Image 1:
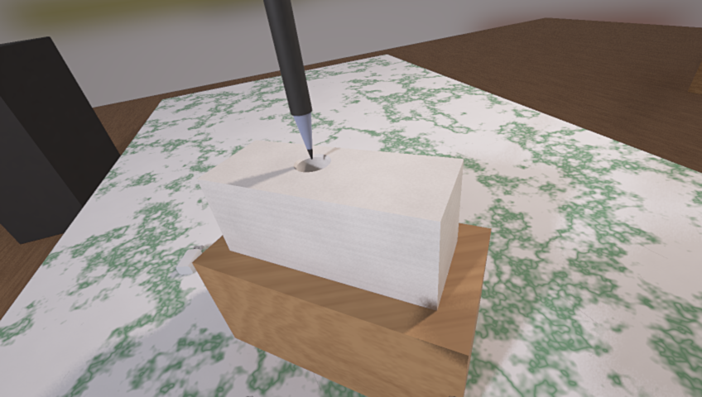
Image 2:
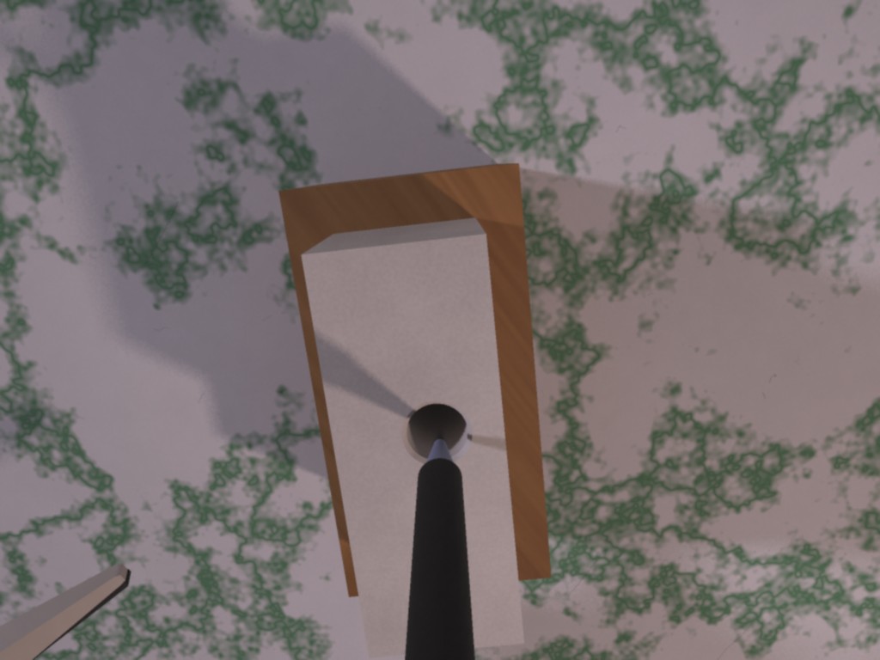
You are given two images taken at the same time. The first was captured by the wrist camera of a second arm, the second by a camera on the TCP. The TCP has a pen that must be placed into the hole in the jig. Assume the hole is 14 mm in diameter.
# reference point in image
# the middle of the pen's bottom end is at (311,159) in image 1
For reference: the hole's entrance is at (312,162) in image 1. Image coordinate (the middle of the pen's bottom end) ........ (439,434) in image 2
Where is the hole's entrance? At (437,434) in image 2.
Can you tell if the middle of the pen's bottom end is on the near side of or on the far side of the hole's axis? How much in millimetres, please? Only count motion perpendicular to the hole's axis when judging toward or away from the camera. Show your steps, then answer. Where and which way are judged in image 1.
Image 1: leading end at (311,159), hole at (312,162)
Image 2: leading end at (439,434), hole at (437,434)
Let g be the gap along the axis, d the offset away from image 1's camera, and s the offset to the right in image 1
s ≈ 0.2 mm
In image 1 it looks 1.5 mm out along the axis: 0.89 g + 0.45 d = 1.5
In image 2 it looks 0.2 mm out along the axis: 0.41 g - 0.63 d + 0.66 s = 0.2
Solving: g = 1.3 mm, d = 0.7 mm
Answer: far side, 0.7 mm
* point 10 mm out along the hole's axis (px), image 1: (307,140)
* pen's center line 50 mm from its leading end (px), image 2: (439,576)
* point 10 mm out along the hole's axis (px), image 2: (436,453)
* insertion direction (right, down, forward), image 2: [0.00, -0.25, 0.97]
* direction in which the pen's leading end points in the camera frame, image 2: [0.00, -0.25, 0.97]
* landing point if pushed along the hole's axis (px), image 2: (439,432)
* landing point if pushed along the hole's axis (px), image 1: (312,161)
